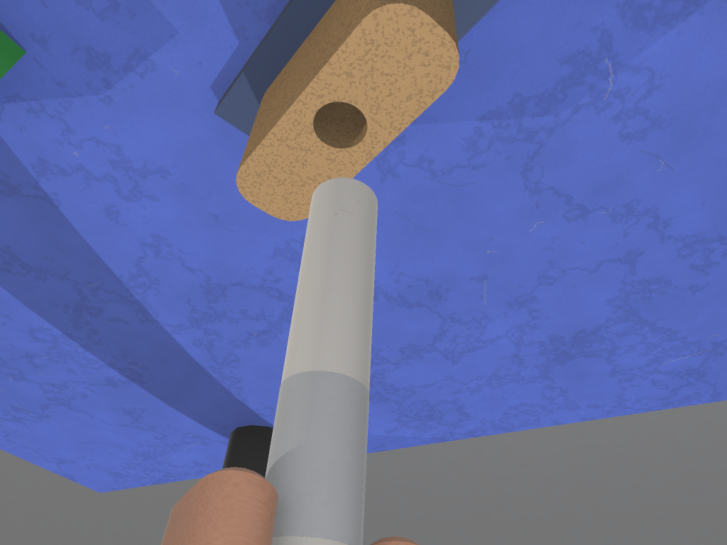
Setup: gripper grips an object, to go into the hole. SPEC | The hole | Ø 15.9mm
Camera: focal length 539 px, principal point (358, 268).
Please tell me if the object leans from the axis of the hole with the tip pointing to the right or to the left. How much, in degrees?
1° left
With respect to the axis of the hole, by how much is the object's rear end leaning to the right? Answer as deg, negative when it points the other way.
1
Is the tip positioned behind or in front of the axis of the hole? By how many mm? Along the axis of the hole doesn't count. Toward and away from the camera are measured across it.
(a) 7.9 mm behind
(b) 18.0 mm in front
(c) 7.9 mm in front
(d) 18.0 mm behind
c
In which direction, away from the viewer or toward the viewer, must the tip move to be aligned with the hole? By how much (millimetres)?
7.9 mm away
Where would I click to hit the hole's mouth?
(340, 126)
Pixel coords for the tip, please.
(344, 200)
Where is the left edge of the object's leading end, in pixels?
(315, 196)
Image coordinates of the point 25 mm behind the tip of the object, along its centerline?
(336, 284)
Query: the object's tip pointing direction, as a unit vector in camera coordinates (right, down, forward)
[0.05, -0.75, 0.65]
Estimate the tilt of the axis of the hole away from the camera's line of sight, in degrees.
34
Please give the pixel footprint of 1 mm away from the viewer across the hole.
2.9
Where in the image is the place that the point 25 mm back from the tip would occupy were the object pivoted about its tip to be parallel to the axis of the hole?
(334, 283)
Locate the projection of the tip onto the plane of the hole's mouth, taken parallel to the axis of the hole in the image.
(356, 104)
